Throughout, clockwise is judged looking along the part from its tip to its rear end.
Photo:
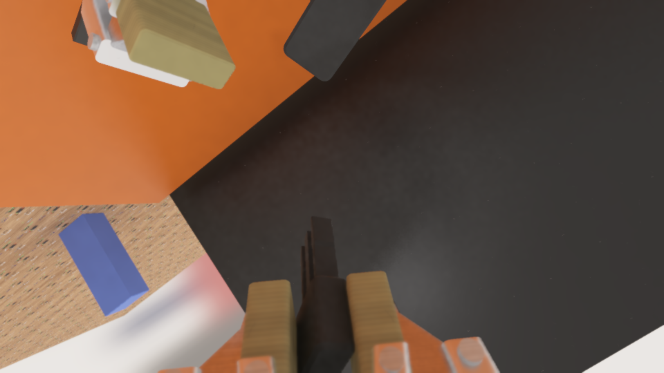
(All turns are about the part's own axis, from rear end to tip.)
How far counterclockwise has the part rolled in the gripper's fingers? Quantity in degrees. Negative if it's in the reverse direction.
18

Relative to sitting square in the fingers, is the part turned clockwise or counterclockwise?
counterclockwise
